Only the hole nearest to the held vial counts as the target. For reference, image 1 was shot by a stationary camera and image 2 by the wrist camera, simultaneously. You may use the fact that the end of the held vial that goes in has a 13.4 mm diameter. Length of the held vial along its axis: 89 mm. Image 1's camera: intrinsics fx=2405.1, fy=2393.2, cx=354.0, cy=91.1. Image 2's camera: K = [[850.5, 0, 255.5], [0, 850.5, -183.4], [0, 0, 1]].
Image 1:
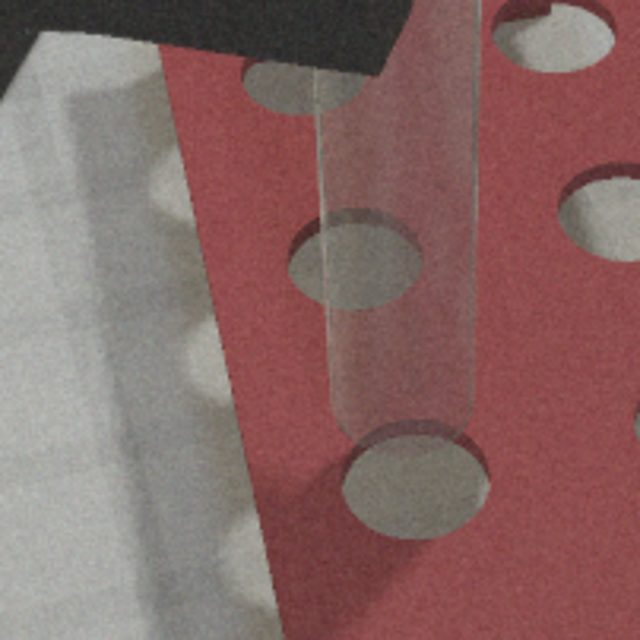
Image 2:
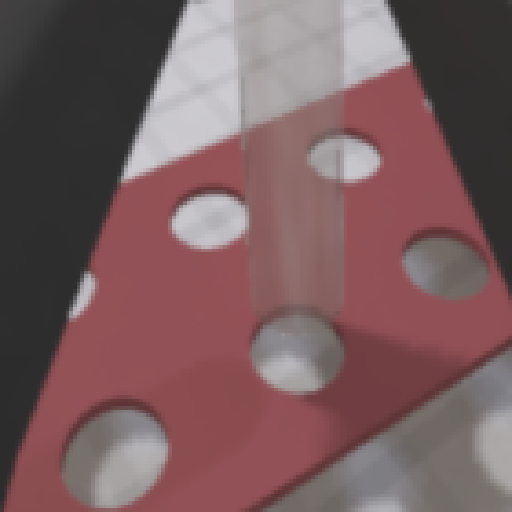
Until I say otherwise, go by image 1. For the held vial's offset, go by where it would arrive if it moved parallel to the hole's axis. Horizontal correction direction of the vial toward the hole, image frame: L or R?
R
